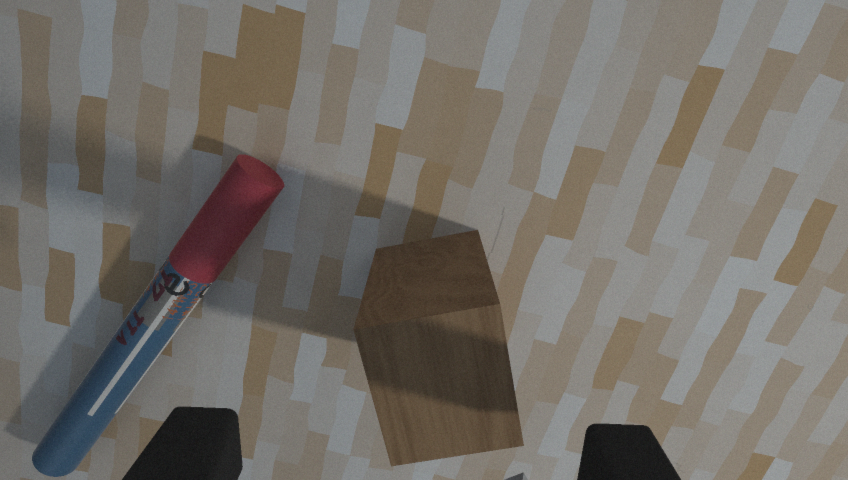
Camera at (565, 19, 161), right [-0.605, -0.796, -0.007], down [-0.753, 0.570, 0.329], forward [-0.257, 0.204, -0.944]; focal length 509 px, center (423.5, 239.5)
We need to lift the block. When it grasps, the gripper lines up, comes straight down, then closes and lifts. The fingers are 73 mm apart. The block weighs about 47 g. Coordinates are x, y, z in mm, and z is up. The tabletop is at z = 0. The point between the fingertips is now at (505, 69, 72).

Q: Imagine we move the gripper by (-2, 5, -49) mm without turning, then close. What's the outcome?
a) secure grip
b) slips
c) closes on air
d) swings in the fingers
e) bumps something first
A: a

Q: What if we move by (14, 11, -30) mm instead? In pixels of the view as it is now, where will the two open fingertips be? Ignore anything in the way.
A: (213, 349) and (486, 361)

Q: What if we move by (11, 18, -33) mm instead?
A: (207, 362) and (470, 373)
